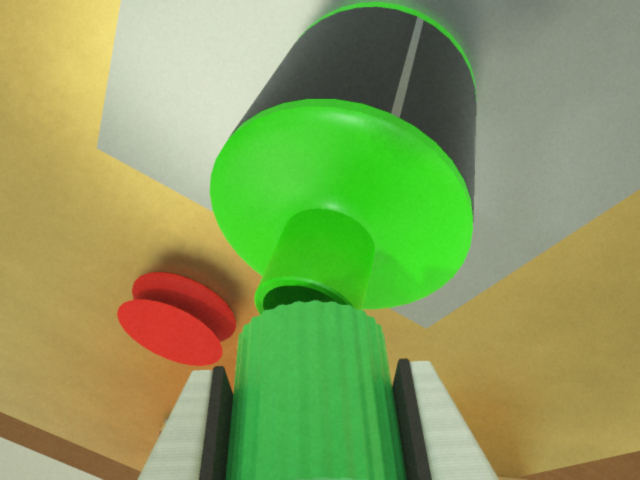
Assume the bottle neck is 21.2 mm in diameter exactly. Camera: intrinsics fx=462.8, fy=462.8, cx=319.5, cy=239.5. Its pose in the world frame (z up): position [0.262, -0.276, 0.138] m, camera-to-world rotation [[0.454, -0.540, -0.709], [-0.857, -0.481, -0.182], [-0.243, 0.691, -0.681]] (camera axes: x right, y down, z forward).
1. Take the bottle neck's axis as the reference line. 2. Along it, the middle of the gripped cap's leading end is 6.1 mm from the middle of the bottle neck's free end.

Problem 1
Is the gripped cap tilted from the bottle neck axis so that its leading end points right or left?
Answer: Left
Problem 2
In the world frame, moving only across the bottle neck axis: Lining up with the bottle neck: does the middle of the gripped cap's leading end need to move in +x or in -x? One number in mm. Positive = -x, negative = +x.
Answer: +1.5
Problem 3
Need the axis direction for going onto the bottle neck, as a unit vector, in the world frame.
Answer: [0.00, 0.00, -1.00]
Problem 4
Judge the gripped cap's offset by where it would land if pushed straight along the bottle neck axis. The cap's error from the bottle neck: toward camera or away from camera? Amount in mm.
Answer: Toward camera, 0.7 mm.
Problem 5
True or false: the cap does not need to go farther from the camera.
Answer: False
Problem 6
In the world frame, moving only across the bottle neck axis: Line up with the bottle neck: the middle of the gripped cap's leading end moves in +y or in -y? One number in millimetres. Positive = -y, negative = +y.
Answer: -2.5
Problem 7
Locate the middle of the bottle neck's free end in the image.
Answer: (305, 314)
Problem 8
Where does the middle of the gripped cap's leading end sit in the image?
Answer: (311, 343)
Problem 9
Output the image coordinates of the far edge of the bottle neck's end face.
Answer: (297, 340)
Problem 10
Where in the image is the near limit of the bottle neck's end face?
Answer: (314, 284)
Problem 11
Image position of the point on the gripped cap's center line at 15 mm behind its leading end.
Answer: (314, 424)
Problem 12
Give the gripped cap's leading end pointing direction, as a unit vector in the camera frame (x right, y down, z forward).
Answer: [-0.04, -0.73, 0.68]
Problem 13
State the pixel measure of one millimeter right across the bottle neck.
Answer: 5.1
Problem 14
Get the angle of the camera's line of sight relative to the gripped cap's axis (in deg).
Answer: 59
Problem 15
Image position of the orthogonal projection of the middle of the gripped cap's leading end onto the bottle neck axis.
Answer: (296, 340)
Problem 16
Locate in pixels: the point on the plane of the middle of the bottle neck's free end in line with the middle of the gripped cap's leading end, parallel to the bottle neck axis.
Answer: (319, 316)
